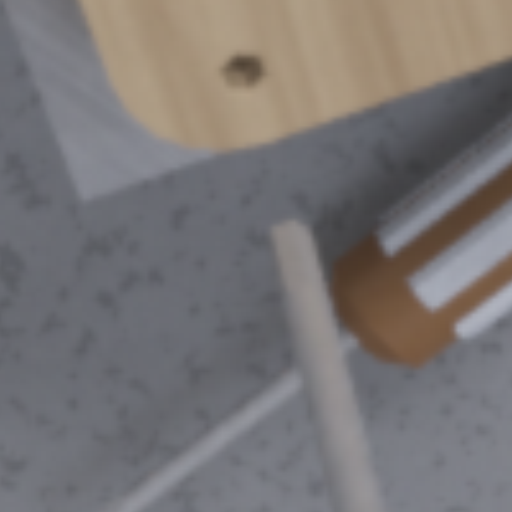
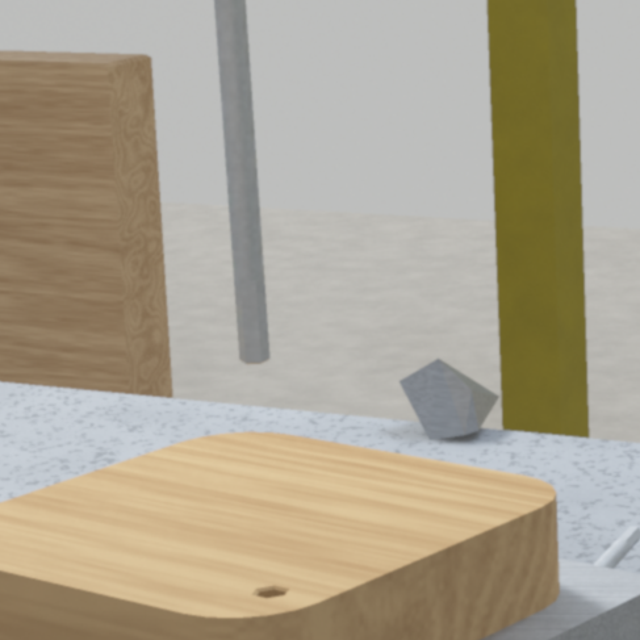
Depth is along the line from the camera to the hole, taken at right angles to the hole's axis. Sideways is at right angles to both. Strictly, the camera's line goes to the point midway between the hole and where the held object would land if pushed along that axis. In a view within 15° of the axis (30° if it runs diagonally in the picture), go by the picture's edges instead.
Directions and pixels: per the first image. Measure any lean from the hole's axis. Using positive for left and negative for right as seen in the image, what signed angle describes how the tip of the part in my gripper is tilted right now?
-2°

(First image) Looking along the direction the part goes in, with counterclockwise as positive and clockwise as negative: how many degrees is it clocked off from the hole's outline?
-23°

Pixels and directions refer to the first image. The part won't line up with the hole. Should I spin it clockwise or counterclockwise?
Spin it 23° counterclockwise.

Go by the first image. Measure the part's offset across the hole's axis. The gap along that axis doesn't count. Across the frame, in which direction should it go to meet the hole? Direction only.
right

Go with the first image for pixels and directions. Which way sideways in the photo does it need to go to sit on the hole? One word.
right
